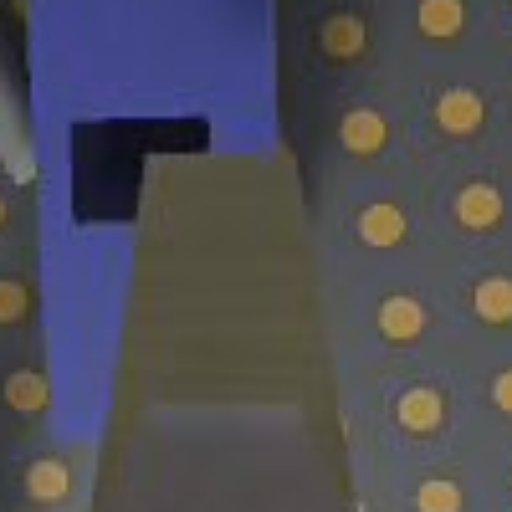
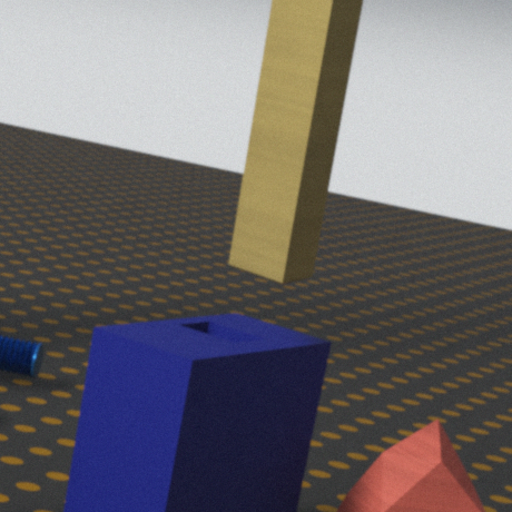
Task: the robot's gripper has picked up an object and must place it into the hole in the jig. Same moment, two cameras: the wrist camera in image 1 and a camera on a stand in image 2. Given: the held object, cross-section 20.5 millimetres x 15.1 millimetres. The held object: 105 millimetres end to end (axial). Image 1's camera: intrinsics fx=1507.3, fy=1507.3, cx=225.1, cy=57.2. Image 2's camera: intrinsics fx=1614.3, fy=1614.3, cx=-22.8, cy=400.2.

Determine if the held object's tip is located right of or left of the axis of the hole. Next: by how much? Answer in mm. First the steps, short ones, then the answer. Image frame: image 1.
Tip at (221,202), hole at (140,170)
Gap along the axis ≈ 22.2 mm
Pushed straight in, it lands at (227,170)
Its miss has a component of 87.0 px right
Scale that way ≈ 6.41 px/mm
Offset = 87.0 / 6.41 = 13.6 mm
=> Right, 13.6 mm
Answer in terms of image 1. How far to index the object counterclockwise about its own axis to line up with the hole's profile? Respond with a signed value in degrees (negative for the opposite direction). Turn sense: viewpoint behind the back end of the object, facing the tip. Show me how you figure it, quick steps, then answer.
Across its tip, its midline runs from (154,202) to (288,201)
Matched to the hole, that would run from (154,204) to (288,199)
So it's rolled about 2° clockwise
=> +2
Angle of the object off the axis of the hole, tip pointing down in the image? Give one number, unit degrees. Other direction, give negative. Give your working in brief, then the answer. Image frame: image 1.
Tip at (221,202)
50 mm back along its center line: (222,347)
If it were straight, that would be at (201,305)
The difference has a component of 42.6 px down in the image
At about 8.96 px/mm, that's 42.6 / 8.96 = 4.8 mm
Its back end leans asin(4.8 / 50) = 6° that way, so its tip points up in the image
=> -6
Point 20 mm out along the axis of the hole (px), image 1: (126,198)
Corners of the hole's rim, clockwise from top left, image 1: (67,120), (208,115), (212,220), (73,224)
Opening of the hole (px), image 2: (221,331)
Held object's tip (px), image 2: (269,272)
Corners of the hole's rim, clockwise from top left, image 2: (178,324), (209,321), (265,338), (234,342)
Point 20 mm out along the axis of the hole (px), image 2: (233,269)
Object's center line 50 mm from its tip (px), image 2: (298,109)
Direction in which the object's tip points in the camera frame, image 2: [-0.10, 0.93, 0.36]
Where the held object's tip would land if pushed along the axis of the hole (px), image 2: (256,343)
